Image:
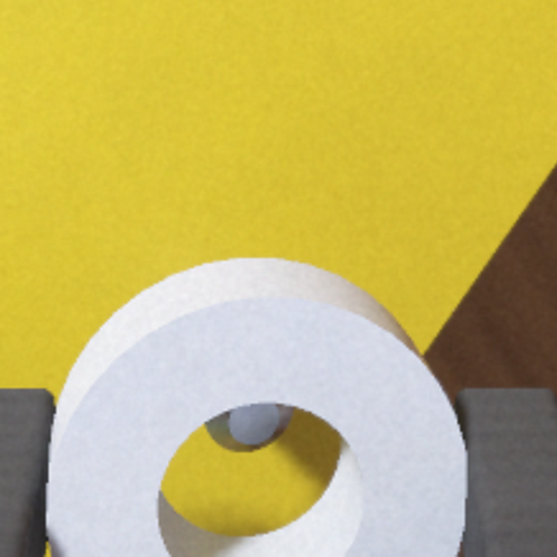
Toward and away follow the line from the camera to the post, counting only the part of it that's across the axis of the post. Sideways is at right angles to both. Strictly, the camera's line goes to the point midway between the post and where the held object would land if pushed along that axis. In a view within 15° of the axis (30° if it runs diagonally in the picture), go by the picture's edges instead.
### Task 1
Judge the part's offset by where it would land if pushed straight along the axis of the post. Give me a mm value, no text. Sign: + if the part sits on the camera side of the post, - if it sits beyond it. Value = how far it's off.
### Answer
2

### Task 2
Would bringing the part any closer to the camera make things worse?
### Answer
Yes

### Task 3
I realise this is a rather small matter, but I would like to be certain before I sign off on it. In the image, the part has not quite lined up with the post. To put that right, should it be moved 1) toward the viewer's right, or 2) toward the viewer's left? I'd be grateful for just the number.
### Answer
1

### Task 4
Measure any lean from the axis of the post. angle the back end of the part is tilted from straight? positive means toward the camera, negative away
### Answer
+6°

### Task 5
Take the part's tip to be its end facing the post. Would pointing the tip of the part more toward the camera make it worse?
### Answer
No

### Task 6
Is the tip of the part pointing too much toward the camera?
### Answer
No

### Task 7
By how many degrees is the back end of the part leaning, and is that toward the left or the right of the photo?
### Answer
5°, toward the left.

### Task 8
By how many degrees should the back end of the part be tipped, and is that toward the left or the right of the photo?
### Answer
5°, toward the right.
